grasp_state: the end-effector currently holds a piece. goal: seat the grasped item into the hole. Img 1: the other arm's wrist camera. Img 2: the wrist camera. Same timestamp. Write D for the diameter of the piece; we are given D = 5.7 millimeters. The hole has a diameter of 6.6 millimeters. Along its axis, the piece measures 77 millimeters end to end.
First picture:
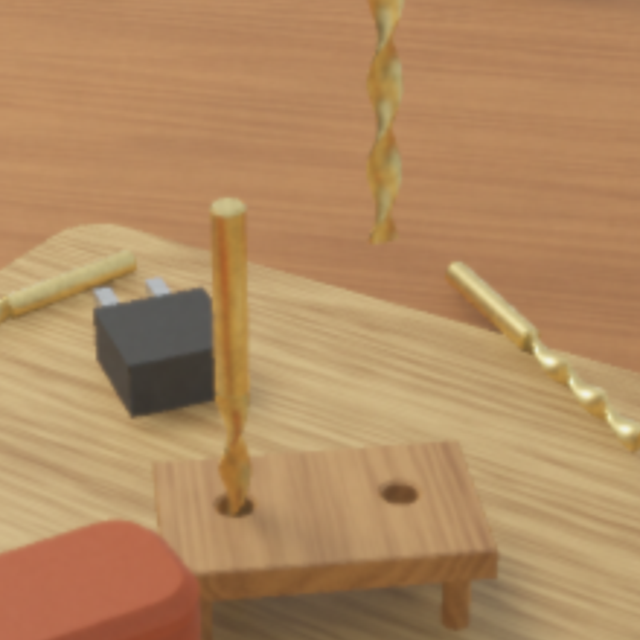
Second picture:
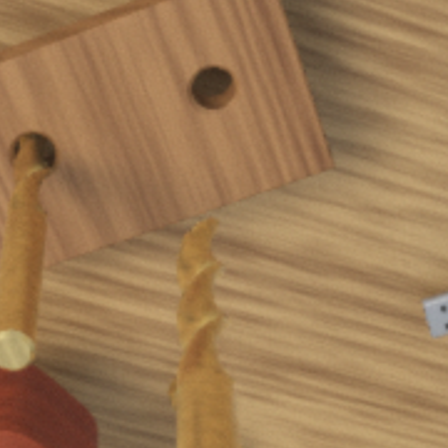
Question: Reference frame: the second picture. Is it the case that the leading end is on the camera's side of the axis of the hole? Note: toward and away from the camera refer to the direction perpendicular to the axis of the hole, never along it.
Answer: Yes

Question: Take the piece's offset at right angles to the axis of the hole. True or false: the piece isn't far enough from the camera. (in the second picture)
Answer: True

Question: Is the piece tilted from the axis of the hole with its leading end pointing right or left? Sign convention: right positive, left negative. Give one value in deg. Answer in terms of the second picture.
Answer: 1

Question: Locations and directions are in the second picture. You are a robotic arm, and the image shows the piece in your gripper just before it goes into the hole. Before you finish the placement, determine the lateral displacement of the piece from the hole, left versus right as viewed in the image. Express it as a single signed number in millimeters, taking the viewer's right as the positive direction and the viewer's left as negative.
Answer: -4 mm

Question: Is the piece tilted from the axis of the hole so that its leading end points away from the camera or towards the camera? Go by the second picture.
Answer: Away

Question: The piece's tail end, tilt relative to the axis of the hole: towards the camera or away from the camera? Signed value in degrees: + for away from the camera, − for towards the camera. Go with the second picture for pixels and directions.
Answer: -6
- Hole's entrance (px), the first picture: (400, 491)
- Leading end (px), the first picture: (383, 239)
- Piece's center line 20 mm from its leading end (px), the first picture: (384, 121)
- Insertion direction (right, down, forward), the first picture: [0.02, 0.86, 0.52]
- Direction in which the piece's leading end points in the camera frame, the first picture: [0.02, 0.90, 0.43]
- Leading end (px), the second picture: (199, 234)
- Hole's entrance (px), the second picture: (213, 90)
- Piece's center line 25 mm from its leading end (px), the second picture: (203, 319)
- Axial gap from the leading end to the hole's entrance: 49 mm
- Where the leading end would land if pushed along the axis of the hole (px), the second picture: (185, 85)
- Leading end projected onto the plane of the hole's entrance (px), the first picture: (377, 485)

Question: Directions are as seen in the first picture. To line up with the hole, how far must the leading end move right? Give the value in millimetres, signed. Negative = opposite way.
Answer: 4

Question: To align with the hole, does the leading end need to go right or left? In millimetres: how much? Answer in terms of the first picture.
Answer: 4 mm right

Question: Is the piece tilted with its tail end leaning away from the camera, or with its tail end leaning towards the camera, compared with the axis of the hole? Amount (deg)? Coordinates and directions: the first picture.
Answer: 6° away

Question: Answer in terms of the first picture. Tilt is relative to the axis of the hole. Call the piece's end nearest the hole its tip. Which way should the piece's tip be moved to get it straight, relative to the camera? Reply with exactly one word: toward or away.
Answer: away

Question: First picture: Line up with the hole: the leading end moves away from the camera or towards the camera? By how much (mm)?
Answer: 2 mm towards
